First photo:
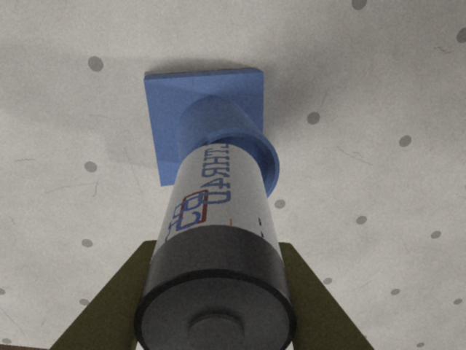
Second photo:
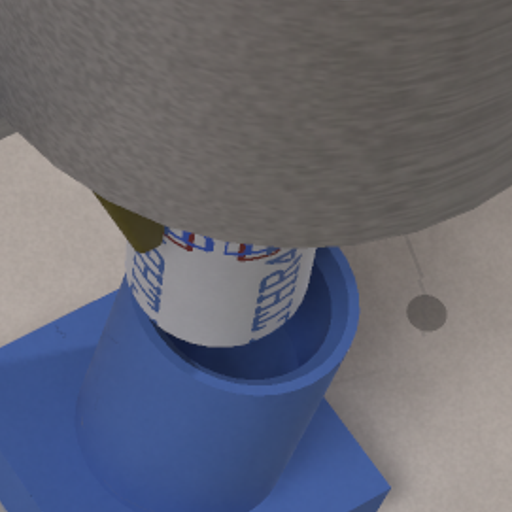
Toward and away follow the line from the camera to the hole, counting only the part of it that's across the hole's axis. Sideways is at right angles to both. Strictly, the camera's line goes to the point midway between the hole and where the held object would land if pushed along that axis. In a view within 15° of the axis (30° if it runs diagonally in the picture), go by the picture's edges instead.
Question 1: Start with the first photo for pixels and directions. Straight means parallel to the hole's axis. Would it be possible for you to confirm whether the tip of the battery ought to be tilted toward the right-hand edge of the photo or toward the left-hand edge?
It ought to be tilted toward the left-hand edge.

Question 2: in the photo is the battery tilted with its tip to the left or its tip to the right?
right

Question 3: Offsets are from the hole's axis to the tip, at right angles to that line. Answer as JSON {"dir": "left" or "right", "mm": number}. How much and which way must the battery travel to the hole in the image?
{"dir": "right", "mm": 4.5}

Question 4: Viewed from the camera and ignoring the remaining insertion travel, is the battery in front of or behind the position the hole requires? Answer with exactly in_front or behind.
in_front

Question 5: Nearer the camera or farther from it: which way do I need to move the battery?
Farther from it.

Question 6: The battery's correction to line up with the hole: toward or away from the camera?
Away

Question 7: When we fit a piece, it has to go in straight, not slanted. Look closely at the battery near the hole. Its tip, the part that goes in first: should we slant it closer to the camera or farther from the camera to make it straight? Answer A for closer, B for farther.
A

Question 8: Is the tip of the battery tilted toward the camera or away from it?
away

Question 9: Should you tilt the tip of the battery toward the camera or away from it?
toward
